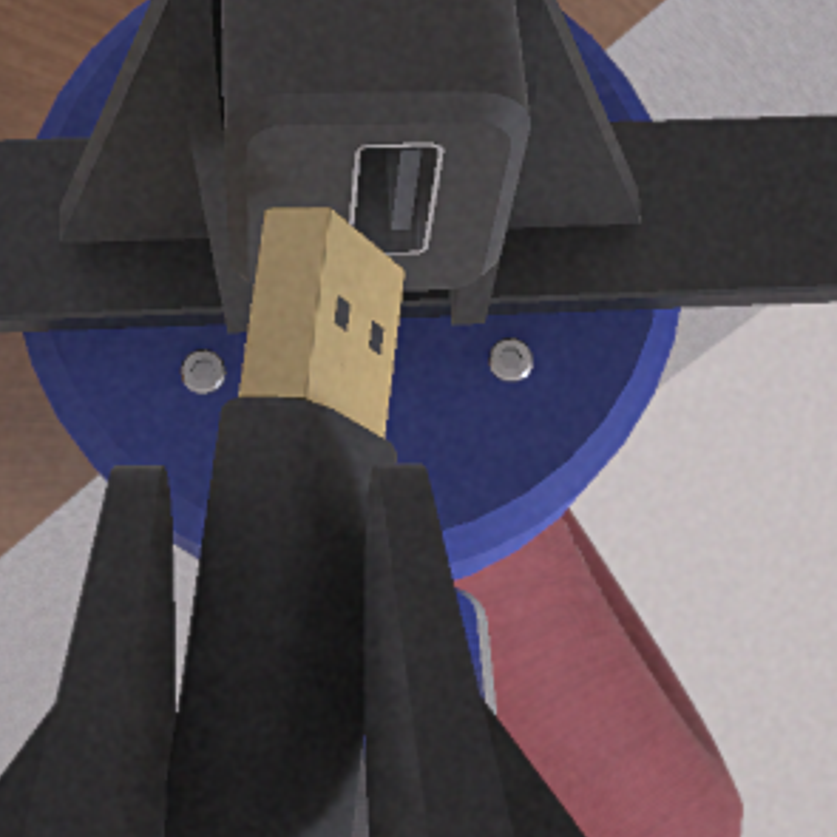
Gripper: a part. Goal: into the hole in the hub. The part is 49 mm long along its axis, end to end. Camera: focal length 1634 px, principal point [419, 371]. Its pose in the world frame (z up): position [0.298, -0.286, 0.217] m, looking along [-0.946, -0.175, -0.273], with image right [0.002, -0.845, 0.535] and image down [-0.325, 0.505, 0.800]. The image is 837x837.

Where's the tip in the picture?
[338, 239]

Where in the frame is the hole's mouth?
[393, 201]

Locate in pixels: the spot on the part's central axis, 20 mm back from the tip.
[296, 553]

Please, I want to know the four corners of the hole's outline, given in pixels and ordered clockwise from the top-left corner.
[360, 146], [439, 145], [422, 250], [351, 252]

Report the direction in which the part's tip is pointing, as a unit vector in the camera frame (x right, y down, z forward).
[0.11, -0.97, 0.24]

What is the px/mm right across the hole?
14.8

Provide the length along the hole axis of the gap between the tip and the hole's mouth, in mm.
6.0 mm

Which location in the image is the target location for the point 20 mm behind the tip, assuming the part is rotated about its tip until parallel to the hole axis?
[355, 533]

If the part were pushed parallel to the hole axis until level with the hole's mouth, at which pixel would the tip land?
[333, 161]

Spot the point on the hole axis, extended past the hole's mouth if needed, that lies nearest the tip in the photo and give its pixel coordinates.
[399, 277]

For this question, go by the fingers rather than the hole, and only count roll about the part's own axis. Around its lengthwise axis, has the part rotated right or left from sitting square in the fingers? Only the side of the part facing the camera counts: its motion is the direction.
Left

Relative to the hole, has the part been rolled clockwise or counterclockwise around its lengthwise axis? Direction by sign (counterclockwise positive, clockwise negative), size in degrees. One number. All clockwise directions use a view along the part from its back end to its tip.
+26

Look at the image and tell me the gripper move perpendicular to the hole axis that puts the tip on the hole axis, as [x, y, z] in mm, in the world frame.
[-5.0, -2.9, 2.5]

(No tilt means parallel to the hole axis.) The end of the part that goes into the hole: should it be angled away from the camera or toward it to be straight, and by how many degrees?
Away from the camera, 14°

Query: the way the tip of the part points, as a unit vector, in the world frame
[0.09, -0.62, -0.78]

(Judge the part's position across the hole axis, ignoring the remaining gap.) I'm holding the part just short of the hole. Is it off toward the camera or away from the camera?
It's off toward the camera.

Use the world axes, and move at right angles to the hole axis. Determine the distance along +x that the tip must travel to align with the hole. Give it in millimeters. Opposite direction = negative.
-5.0

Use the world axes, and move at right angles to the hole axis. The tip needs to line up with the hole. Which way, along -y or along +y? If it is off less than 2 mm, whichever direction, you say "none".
-y

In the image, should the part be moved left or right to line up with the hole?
Right

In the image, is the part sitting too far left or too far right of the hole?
Left

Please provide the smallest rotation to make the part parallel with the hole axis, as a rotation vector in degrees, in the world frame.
[11, 12, -8]

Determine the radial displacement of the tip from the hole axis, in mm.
6.3 mm
